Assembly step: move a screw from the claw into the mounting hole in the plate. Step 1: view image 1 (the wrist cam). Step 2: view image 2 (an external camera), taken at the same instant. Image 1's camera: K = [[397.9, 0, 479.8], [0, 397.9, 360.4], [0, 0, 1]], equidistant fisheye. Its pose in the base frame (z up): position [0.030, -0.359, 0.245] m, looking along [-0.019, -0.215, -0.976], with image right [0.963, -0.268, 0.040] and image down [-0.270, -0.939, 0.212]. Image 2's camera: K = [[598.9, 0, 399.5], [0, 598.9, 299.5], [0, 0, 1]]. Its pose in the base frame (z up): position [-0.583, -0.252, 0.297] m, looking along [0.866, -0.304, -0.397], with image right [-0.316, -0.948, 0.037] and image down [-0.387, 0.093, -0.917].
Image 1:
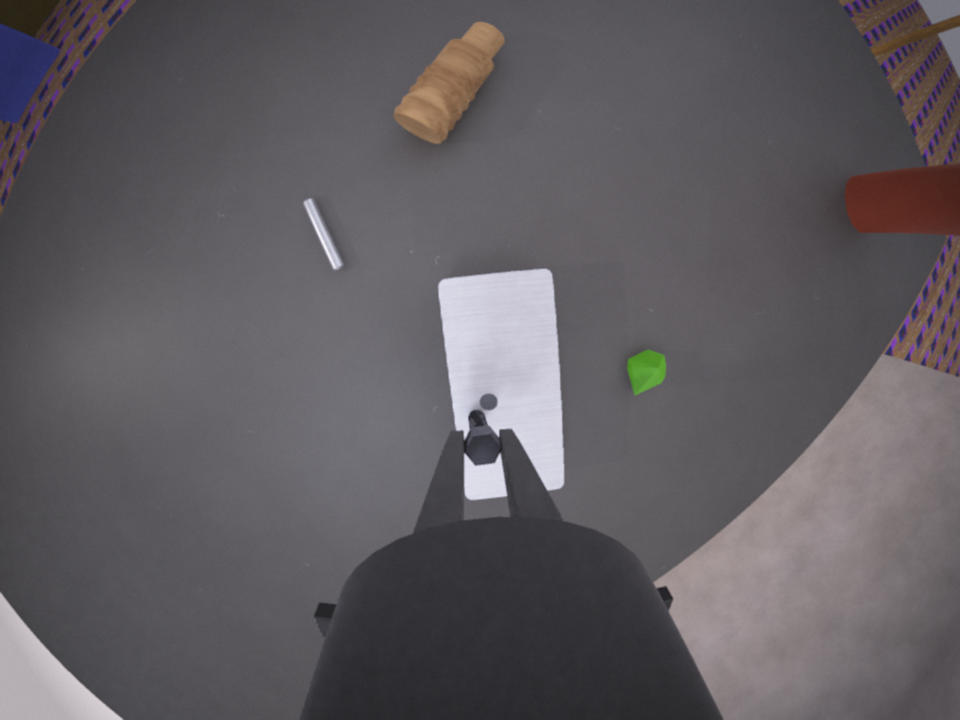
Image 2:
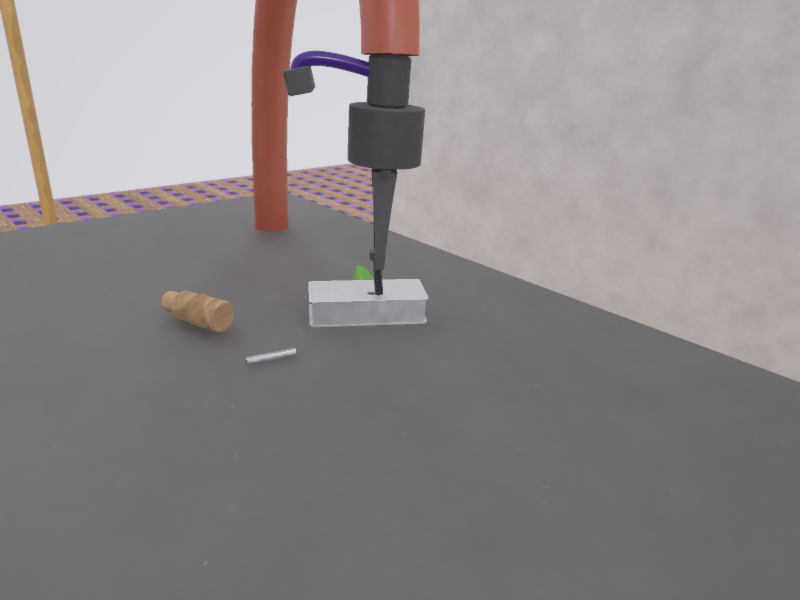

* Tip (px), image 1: (476, 417)
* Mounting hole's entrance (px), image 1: (488, 402)
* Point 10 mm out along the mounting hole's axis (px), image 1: (489, 407)
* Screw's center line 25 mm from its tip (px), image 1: (479, 431)
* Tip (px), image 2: (378, 293)
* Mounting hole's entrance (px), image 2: (371, 293)
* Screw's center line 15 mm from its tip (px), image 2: (378, 281)
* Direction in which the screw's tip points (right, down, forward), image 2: [0.04, 0.93, 0.38]
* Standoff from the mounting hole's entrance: 2 mm
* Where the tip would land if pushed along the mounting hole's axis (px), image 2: (378, 295)
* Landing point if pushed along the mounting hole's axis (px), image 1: (476, 416)

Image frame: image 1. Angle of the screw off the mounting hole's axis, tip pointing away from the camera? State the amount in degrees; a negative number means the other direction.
+4.1

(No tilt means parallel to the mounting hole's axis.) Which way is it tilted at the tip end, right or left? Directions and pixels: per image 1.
left

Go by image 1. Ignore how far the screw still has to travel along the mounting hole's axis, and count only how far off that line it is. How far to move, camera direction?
7 mm toward the camera.

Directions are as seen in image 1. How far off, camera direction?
7 mm too far from the camera.

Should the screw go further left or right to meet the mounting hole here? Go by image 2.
left

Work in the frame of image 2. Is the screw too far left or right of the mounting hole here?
right
